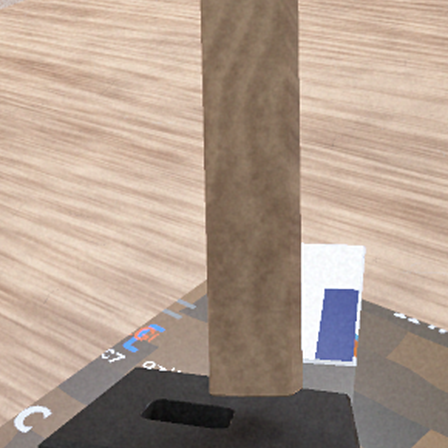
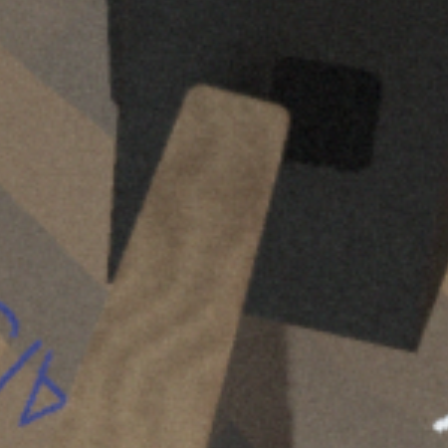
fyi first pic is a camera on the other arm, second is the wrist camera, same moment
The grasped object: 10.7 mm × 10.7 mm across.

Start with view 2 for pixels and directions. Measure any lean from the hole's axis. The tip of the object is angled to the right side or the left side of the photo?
It is angled to the left side.
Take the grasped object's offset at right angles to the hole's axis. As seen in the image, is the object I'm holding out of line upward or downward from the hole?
downward
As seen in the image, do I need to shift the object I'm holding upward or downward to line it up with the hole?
upward
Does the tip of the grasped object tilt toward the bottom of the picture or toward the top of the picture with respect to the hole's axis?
Up
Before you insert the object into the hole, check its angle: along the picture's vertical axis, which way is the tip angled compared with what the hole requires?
Up
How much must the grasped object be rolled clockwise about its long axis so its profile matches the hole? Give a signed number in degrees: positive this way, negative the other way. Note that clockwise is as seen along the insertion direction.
-9
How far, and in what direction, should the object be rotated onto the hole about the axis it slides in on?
9 degrees counterclockwise
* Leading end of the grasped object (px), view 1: [257, 392]
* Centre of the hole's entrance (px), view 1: [188, 412]
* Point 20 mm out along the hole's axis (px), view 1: [204, 257]
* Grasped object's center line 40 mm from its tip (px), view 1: [251, 75]
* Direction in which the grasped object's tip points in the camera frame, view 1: [0.03, 0.99, 0.10]
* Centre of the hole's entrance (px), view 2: [320, 116]
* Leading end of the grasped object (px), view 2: [229, 139]
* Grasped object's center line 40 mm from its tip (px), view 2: [154, 372]
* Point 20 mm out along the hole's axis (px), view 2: [269, 191]
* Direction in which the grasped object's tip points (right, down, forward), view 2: [0.26, -0.55, 0.79]
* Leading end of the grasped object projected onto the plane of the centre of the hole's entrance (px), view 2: [237, 128]
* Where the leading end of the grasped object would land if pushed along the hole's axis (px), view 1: [254, 415]
